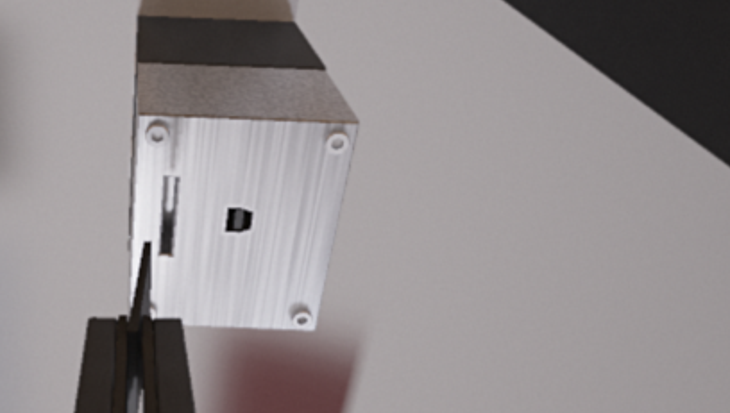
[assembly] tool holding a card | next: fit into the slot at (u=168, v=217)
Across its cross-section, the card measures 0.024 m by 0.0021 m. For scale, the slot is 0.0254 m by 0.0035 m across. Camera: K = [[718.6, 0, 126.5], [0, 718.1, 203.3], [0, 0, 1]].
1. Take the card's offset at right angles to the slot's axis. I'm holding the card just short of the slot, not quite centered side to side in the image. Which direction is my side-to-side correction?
Rightward.
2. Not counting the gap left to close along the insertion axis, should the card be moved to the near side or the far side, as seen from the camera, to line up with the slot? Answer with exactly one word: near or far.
far
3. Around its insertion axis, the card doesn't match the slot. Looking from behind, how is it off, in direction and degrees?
Counter-clockwise by 2.3°
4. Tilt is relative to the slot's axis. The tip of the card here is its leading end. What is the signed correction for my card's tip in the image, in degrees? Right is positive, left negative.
-5.9°
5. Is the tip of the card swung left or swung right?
It's swung right.
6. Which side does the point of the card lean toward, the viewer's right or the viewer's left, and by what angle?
The viewer's right, 5.9°
